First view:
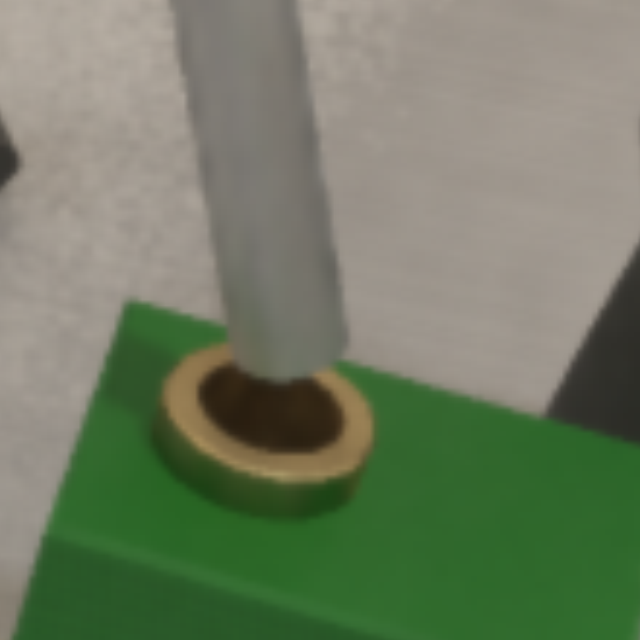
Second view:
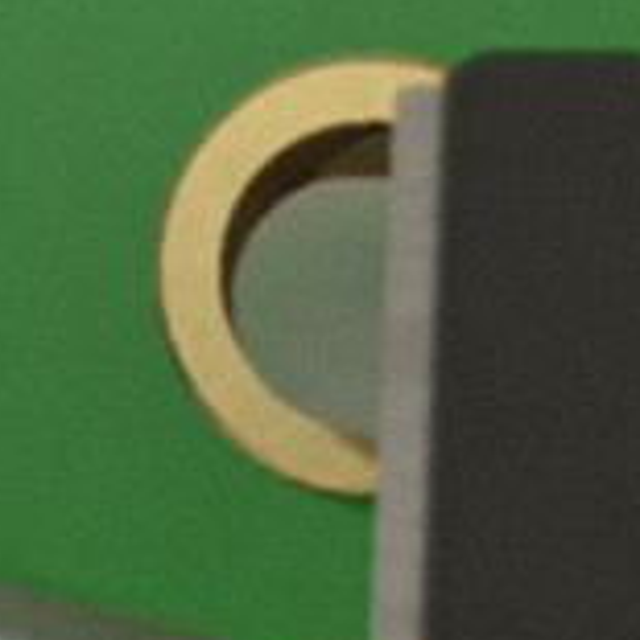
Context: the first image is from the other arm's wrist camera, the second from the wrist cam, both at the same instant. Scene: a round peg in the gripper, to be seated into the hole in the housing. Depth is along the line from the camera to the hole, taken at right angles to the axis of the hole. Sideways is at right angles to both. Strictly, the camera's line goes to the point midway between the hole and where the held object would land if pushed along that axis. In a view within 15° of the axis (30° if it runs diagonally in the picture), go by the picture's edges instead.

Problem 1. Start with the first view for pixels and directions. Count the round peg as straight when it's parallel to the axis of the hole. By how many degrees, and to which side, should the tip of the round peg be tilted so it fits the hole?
21° to the left
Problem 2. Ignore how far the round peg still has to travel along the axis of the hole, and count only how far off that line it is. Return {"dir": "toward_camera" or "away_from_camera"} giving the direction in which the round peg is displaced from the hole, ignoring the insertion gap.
{"dir": "away_from_camera"}
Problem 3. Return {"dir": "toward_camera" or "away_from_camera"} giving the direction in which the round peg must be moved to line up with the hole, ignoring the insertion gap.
{"dir": "toward_camera"}
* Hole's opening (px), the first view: (271, 407)
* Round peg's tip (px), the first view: (289, 343)
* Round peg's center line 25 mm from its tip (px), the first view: (245, 76)
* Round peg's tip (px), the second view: (354, 302)
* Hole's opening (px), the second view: (372, 274)
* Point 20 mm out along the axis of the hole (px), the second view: (303, 291)
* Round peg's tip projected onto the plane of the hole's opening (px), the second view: (372, 297)
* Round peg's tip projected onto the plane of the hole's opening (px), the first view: (270, 400)
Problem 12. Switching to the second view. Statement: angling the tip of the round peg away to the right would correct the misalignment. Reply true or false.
true
